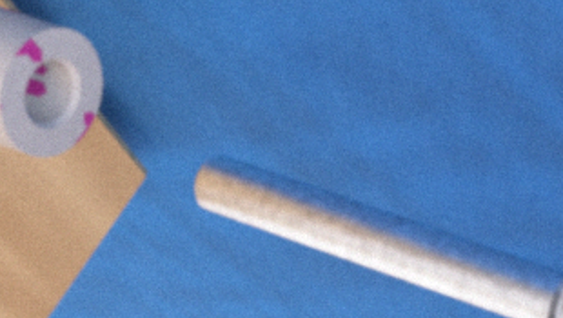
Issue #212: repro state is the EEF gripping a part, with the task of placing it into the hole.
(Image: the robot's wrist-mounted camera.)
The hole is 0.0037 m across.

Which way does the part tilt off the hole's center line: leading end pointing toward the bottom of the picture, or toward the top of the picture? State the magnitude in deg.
0 deg

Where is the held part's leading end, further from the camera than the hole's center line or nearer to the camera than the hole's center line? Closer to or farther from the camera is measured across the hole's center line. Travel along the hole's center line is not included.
Further

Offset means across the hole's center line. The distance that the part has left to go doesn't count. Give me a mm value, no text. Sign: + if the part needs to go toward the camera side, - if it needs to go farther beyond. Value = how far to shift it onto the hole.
5.3

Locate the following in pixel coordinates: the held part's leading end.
[210, 180]

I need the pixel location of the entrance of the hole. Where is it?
[53, 93]

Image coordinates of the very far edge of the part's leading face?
[227, 185]

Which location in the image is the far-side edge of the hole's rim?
[75, 101]

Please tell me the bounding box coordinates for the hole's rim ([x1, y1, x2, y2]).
[28, 62, 77, 124]

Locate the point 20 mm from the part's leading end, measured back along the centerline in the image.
[497, 281]

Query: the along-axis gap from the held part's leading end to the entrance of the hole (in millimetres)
8.0 mm

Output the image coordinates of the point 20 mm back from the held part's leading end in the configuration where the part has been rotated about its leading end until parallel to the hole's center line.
[498, 279]

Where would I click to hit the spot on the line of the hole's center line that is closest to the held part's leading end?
[166, 131]

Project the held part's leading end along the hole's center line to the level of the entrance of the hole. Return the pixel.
[103, 143]
